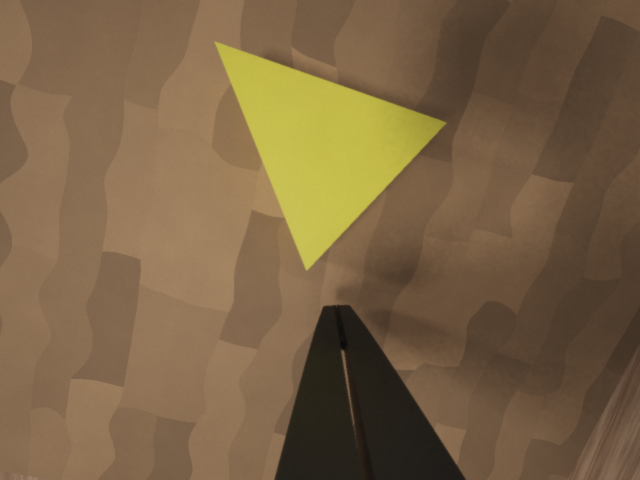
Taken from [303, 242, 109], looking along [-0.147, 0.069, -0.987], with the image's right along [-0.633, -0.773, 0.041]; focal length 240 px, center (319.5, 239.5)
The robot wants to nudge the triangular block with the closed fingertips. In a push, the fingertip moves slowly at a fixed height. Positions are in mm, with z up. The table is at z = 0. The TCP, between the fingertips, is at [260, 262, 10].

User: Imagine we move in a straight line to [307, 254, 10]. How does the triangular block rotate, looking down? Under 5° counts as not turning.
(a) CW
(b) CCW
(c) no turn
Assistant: a

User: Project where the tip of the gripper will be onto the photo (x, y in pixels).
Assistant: [281, 212]
